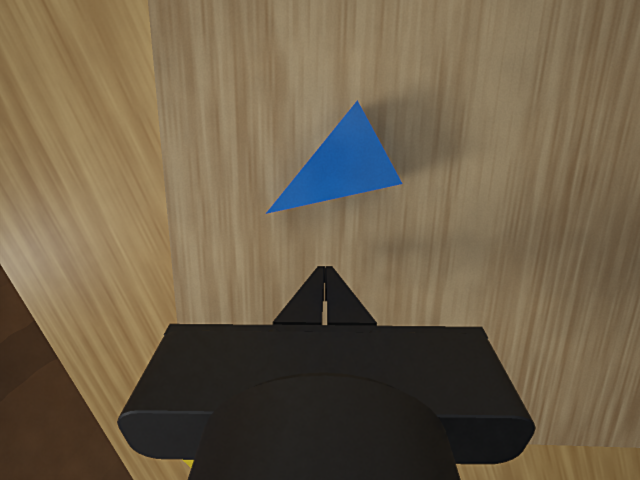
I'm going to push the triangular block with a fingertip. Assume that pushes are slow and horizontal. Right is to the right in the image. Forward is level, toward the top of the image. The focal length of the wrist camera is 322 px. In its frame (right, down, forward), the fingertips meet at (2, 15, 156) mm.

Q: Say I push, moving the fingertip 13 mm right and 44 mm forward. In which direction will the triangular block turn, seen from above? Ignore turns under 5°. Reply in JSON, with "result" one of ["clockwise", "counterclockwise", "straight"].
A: {"result": "counterclockwise"}

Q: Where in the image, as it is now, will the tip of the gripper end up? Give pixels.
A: (353, 179)

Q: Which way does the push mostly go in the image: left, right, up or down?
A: up

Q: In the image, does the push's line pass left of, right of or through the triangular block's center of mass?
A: Right of it
